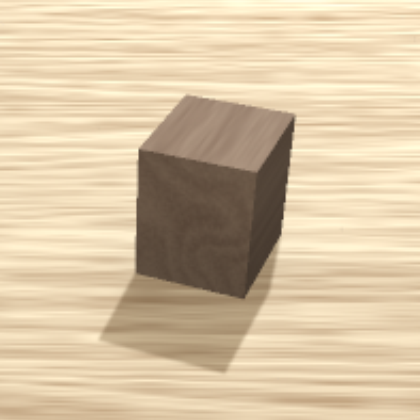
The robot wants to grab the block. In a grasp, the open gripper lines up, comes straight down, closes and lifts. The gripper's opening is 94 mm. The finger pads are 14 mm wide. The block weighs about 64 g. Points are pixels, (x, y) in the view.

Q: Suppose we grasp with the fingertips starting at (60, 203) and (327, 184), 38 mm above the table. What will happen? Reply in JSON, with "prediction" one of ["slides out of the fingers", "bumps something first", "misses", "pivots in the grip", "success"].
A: {"prediction": "slides out of the fingers"}
